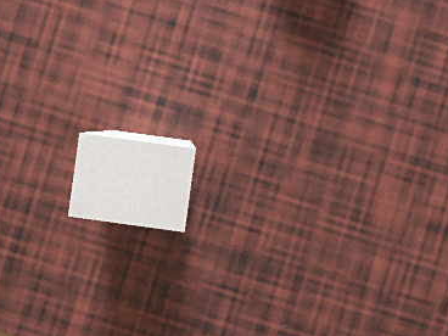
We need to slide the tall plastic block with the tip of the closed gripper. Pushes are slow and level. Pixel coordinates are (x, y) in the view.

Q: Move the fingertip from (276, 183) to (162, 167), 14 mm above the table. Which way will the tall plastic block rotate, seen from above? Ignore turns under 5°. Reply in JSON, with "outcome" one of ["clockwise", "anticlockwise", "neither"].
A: {"outcome": "neither"}
